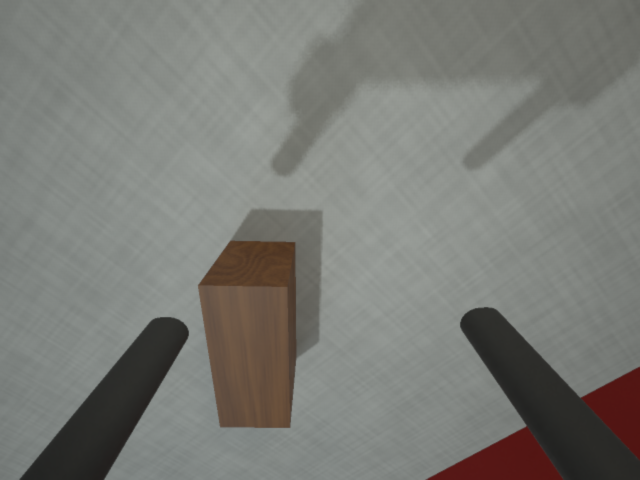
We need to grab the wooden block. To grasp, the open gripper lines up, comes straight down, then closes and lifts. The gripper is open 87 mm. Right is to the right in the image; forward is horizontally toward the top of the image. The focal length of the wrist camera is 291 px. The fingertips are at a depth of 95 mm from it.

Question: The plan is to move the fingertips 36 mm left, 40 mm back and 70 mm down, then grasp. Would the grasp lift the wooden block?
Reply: Yes

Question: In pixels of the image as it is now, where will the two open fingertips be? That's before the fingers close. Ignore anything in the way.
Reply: [188, 304] and [333, 299]

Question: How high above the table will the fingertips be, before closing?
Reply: 23 mm

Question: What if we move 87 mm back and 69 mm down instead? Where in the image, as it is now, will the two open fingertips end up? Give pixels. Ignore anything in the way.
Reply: [255, 364] and [387, 360]

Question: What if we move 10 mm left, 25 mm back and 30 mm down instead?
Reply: [205, 329] and [397, 323]

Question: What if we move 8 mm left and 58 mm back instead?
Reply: [194, 443] and [410, 437]

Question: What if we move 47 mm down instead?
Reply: [230, 262] and [413, 256]
